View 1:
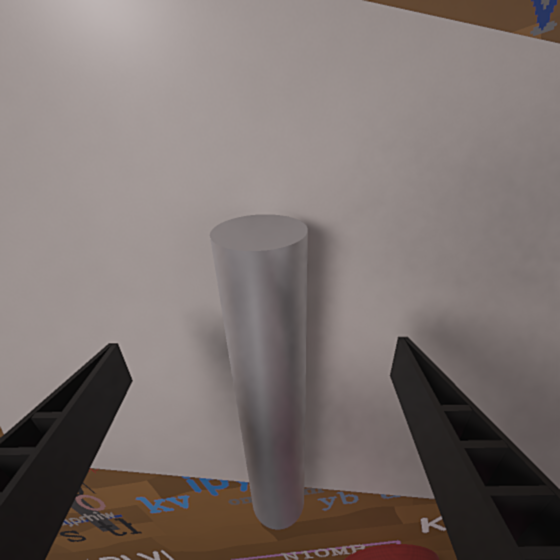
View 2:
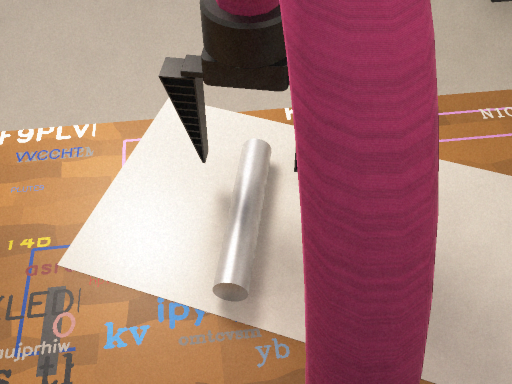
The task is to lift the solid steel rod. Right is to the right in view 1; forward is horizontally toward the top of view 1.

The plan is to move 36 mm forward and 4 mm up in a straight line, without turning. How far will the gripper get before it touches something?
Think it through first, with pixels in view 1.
Path of the gripper's tip: [258, 359] to [254, 272]
Height above the table: 37 mm to 41 mm
Nothing is in the way.
Answer: All the way
